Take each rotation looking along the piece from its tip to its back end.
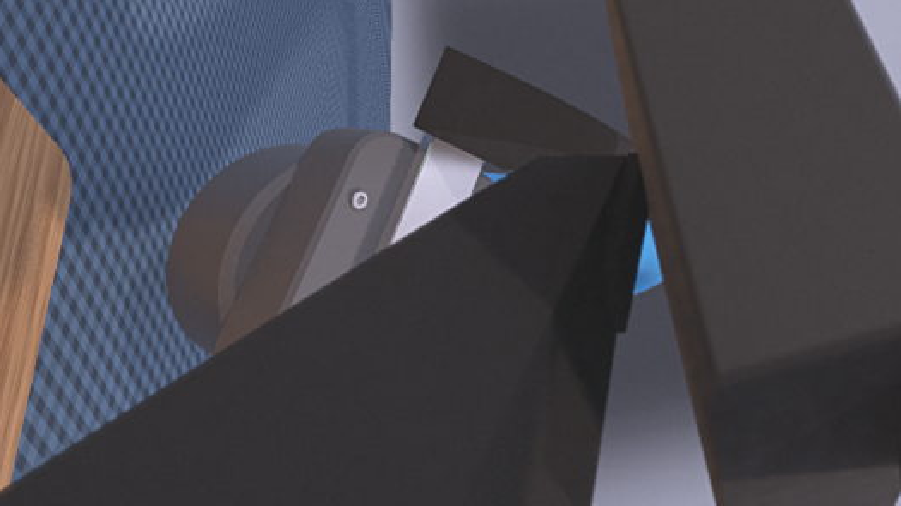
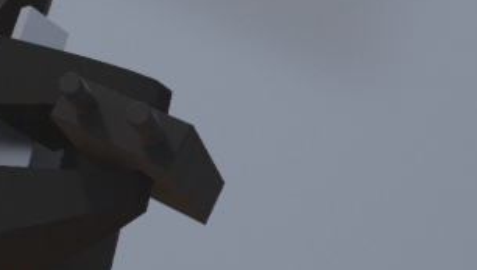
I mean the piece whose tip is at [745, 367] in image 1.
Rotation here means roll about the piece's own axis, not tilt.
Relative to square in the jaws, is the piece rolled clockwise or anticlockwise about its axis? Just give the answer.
Clockwise
